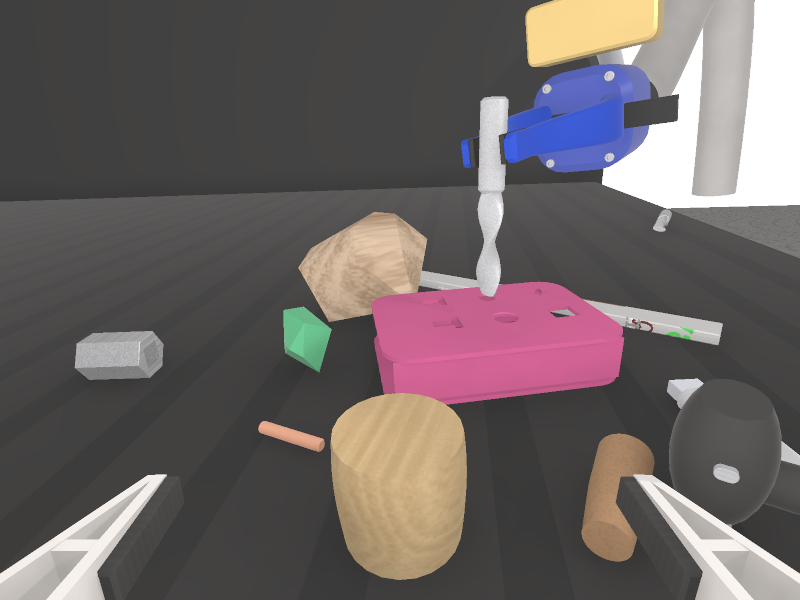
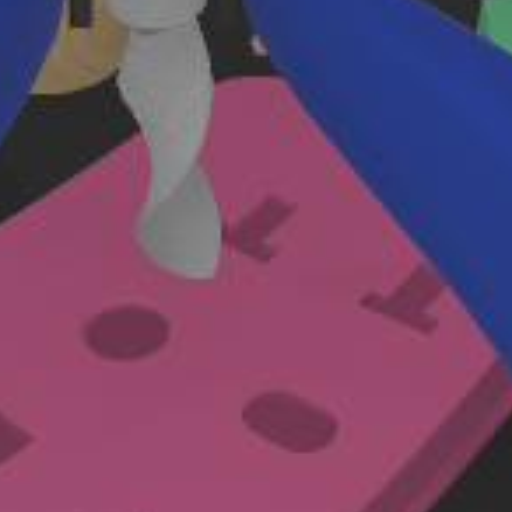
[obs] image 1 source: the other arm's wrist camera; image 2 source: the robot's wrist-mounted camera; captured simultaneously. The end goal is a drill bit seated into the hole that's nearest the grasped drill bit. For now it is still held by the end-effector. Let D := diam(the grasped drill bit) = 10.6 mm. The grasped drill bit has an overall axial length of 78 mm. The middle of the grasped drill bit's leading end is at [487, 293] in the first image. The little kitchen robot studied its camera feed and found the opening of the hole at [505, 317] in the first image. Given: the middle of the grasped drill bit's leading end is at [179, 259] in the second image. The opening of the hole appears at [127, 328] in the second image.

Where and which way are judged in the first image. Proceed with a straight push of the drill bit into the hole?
Not yet. Swing the drill bit's top 3 degrees towards the camera, pivoting on its lower end. Move the drill bit 8.0 mm right and 0.8 mm towards the camera. Then slide it straight in.
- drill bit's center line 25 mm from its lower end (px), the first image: [489, 236]
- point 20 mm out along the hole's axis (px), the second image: [112, 230]
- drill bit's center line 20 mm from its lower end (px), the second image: [170, 155]
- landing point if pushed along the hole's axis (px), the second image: [185, 310]
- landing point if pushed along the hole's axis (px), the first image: [487, 315]
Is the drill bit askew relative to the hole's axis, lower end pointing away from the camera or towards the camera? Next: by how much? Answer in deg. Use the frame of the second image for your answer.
3 degrees away
